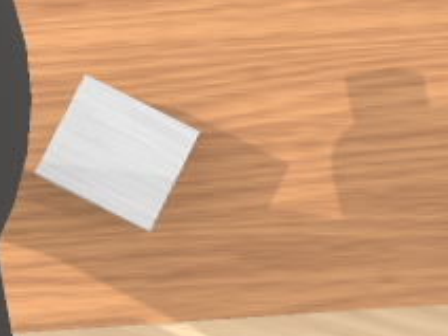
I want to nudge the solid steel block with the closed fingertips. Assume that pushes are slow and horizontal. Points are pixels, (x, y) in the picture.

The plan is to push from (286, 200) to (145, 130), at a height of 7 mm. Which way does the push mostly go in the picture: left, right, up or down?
left

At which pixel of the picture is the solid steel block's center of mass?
(118, 155)

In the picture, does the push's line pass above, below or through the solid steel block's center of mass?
Above it

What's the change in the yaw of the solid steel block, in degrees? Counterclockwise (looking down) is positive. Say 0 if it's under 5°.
40
